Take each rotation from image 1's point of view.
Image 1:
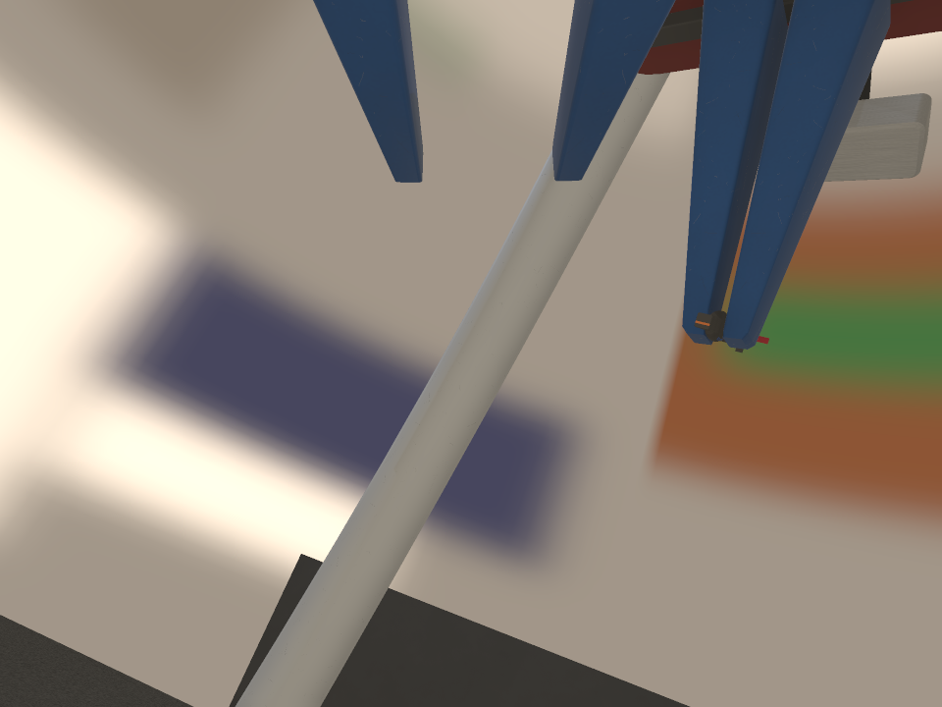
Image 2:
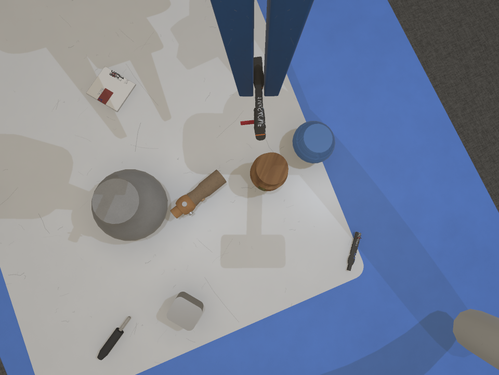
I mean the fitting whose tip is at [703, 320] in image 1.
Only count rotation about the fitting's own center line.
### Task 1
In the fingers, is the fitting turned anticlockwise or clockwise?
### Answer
Clockwise
